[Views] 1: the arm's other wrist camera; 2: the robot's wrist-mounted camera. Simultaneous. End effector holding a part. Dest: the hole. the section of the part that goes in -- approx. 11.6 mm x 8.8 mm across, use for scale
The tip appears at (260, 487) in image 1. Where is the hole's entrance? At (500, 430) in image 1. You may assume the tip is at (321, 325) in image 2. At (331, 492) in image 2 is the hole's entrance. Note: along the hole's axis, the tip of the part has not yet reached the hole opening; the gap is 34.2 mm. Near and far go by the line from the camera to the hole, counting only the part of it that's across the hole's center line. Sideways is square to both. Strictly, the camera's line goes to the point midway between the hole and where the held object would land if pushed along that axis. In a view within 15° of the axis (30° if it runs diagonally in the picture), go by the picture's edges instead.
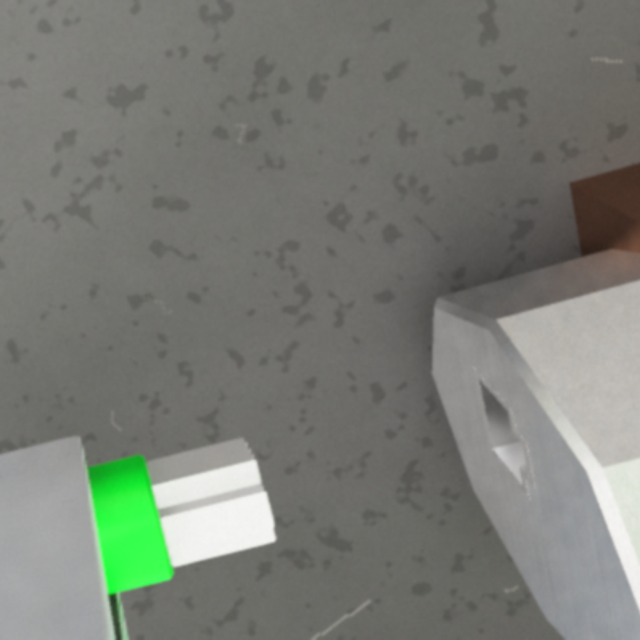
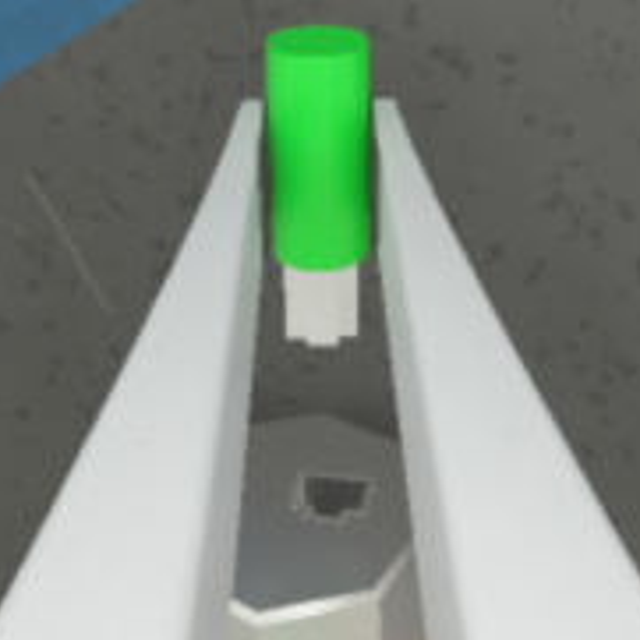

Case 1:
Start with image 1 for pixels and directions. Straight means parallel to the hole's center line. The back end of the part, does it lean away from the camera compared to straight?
No

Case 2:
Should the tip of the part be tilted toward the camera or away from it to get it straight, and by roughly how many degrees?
Toward the camera, 4°
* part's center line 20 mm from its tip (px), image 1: (124, 521)
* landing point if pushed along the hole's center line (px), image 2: (333, 487)
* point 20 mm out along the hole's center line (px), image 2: (324, 400)
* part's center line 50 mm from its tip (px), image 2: (317, 46)
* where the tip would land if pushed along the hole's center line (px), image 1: (495, 424)
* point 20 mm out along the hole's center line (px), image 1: (360, 468)

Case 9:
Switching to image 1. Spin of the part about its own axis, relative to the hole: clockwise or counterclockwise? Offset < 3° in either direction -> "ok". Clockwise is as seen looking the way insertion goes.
counterclockwise
